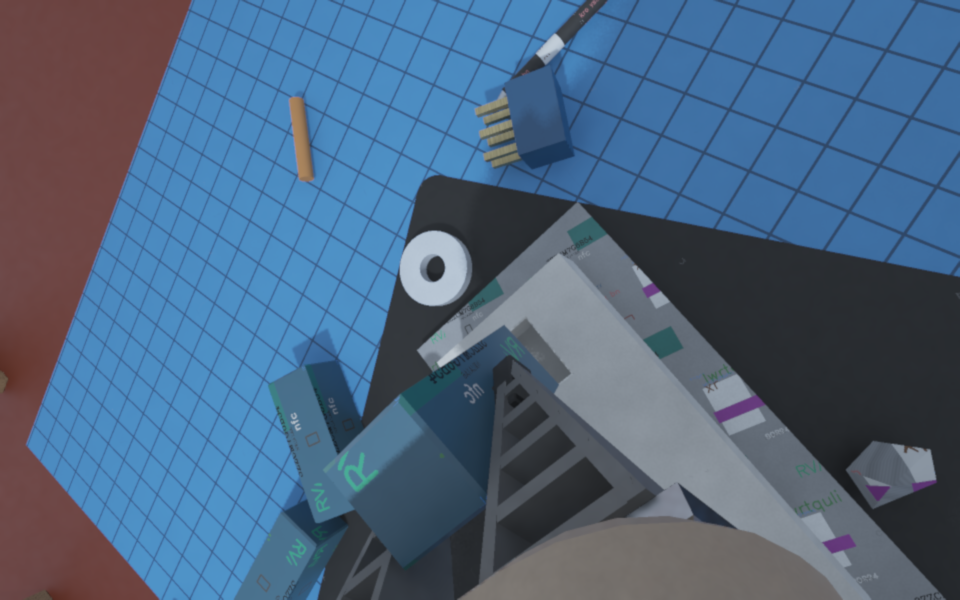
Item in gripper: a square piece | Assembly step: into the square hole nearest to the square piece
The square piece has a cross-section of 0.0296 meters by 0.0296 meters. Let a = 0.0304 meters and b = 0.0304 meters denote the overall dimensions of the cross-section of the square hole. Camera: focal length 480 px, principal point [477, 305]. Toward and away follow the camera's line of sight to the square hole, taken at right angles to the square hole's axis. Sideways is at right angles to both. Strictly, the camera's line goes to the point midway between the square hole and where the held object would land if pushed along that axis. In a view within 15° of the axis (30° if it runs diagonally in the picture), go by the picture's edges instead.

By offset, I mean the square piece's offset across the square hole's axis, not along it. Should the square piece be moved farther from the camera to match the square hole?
Yes
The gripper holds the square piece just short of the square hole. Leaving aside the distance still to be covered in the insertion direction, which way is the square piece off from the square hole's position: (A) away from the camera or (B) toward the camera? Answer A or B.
B
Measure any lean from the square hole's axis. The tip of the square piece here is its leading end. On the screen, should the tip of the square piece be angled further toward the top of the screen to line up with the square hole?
No
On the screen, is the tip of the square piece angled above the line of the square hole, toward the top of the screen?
Yes
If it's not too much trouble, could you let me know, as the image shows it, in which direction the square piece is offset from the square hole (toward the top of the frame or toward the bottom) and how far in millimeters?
Toward the bottom of the frame, 1.5 mm
